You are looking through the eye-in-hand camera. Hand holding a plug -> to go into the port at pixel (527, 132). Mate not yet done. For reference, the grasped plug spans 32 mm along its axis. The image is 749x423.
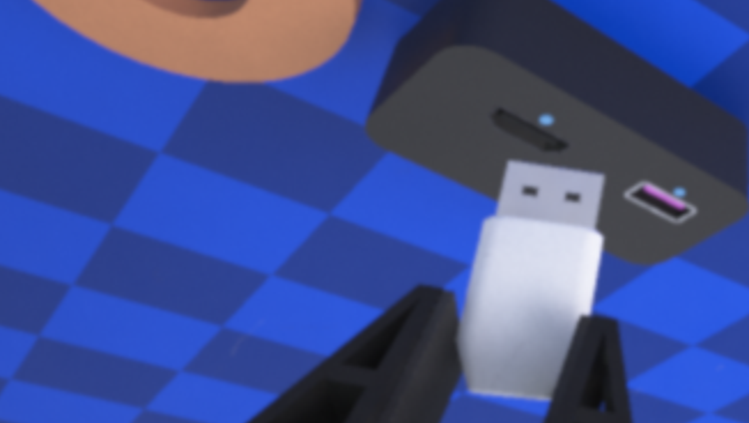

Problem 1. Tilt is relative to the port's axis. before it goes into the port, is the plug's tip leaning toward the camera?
yes
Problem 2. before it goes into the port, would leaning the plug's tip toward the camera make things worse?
yes
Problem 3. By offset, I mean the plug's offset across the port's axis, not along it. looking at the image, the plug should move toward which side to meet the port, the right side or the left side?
the left side
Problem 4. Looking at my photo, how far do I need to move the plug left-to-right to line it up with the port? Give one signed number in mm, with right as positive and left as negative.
-5.6 mm
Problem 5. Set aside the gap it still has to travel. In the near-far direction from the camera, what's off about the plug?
It's too near the camera.
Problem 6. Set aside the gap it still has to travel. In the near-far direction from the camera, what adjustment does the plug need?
Move it farther from the camera.
